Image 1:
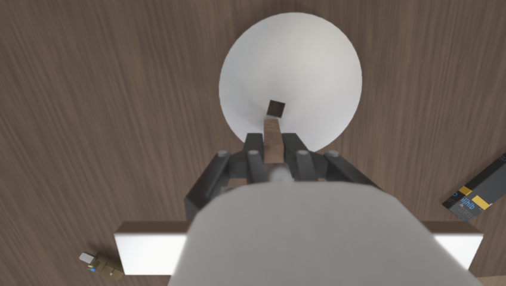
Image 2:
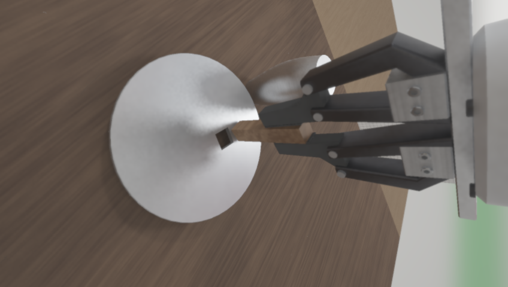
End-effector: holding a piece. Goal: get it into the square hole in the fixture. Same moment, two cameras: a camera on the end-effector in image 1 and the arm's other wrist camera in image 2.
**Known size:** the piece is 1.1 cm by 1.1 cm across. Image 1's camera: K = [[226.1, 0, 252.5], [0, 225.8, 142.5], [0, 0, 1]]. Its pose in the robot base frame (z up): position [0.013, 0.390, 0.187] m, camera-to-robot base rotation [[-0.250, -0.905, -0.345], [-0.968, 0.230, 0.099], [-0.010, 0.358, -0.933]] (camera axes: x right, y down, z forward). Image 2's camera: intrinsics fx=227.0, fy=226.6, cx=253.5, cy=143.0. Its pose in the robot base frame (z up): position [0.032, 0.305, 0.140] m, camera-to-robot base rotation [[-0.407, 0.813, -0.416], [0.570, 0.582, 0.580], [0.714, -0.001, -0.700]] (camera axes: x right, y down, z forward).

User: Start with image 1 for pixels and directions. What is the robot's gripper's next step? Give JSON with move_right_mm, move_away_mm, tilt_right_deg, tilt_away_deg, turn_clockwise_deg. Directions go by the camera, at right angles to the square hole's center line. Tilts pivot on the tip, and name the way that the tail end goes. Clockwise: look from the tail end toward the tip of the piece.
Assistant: {"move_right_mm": 7.4, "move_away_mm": -11.7, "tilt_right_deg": 2, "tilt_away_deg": 1, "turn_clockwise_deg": 15}
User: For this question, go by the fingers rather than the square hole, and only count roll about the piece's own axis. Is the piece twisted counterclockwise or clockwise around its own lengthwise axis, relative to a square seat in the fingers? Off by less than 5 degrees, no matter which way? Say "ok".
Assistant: ok
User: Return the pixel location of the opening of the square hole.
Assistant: (275, 109)
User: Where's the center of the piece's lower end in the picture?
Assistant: (270, 126)
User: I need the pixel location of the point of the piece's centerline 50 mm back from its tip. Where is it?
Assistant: (273, 149)
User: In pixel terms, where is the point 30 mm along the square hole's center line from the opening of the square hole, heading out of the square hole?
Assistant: (279, 119)
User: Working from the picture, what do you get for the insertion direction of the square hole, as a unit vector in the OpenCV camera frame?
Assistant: [0.01, -0.36, 0.93]
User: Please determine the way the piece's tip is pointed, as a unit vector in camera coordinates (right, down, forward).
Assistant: [0.05, -0.35, 0.94]
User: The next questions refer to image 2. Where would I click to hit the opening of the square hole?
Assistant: (224, 138)
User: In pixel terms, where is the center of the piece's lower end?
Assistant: (238, 130)
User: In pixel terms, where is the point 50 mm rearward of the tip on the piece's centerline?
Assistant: (296, 130)
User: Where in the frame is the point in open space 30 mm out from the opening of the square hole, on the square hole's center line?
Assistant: (255, 137)
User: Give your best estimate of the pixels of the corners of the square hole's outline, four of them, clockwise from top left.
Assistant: (215, 134), (227, 127), (233, 142), (221, 150)
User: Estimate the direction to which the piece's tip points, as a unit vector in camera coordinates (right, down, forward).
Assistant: [-0.73, -0.03, 0.69]
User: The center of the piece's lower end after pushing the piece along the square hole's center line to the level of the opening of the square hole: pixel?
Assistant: (238, 130)
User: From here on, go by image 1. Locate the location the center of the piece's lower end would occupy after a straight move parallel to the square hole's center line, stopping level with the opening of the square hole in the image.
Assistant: (270, 125)
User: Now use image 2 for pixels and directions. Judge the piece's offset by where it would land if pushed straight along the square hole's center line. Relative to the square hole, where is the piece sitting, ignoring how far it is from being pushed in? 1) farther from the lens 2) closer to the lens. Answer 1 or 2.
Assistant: 1
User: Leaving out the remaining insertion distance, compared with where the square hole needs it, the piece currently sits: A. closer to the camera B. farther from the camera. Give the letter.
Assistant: B
